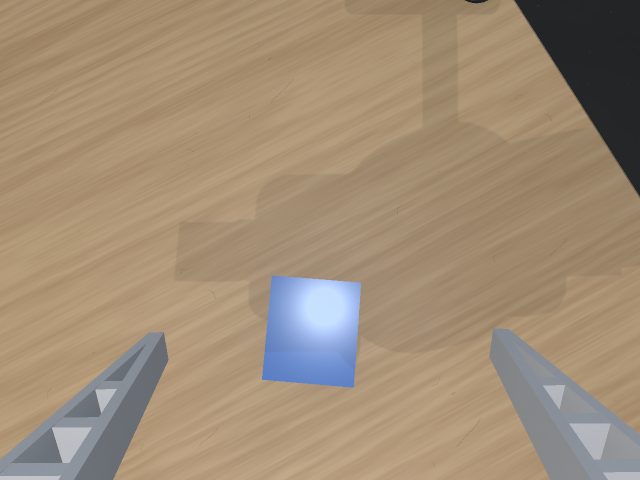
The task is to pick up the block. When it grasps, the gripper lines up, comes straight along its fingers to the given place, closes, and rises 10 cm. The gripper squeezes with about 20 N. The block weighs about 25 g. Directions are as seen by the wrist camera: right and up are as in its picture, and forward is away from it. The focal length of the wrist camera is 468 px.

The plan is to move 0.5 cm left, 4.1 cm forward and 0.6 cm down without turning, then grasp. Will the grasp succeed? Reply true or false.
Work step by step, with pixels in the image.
Open fingertips: (185, 337) and (442, 334)
Their height above the table: 0.6 cm
Way in: clear.
The fingers overlap it by 1.8 cm from their tips.
Width at the pads: 3.6 cm
Once gripped, the pads press on it head-on.
Weight: about 25 g
Center of mass: (312, 329)
The pads can hold that.
Answer: true

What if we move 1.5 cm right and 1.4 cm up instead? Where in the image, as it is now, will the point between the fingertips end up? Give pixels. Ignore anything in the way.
(373, 302)
